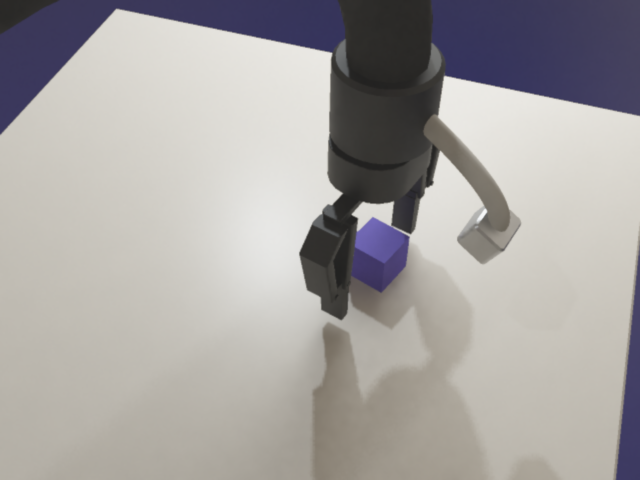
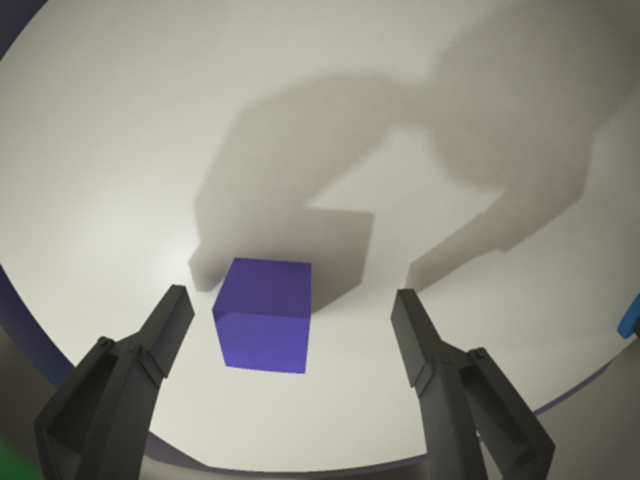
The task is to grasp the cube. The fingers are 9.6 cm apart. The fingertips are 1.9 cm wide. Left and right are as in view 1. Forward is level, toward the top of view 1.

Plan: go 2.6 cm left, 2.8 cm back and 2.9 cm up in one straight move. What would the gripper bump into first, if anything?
The cube
